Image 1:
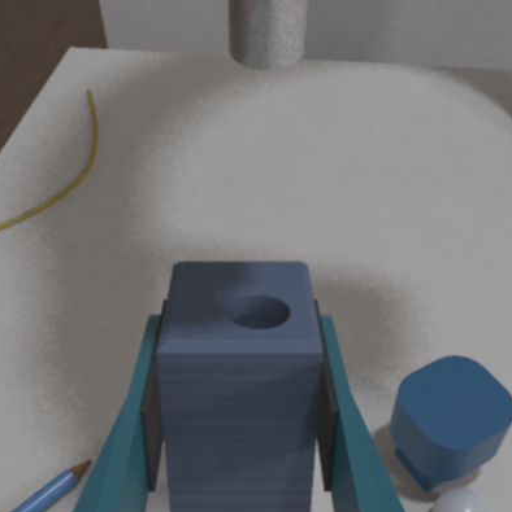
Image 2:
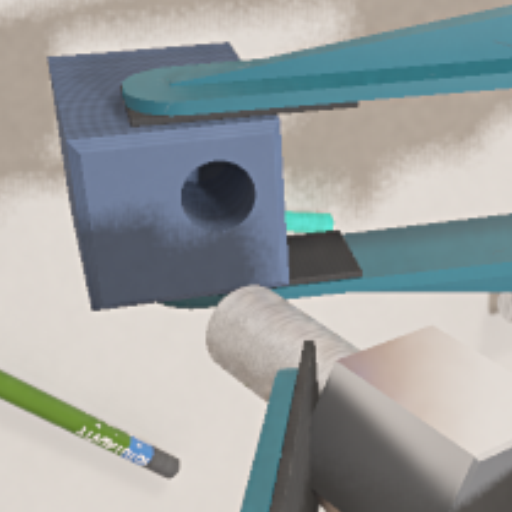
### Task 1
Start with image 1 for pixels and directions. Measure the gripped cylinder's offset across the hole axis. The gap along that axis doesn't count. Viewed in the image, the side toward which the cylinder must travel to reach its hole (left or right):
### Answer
Left
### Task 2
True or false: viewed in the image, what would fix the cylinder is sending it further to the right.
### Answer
False
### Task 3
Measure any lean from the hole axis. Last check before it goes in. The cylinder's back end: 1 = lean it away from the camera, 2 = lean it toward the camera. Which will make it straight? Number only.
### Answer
1
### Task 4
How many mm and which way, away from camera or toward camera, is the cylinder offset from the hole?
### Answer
5.2 mm away from the camera.
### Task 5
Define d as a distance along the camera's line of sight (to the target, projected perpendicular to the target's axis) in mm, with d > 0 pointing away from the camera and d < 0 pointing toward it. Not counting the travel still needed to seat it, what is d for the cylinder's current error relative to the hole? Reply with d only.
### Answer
5.2
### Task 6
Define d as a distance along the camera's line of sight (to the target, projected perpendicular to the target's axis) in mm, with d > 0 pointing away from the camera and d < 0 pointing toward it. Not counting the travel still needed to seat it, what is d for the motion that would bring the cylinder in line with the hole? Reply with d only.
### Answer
-5.2
